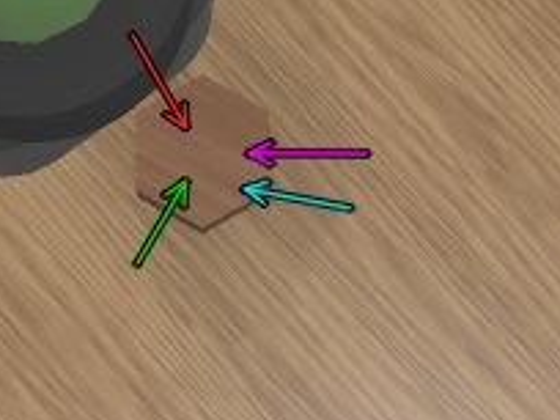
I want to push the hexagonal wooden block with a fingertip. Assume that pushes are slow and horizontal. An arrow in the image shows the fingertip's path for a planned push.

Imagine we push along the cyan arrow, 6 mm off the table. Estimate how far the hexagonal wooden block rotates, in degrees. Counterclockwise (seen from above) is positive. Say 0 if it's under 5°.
-15
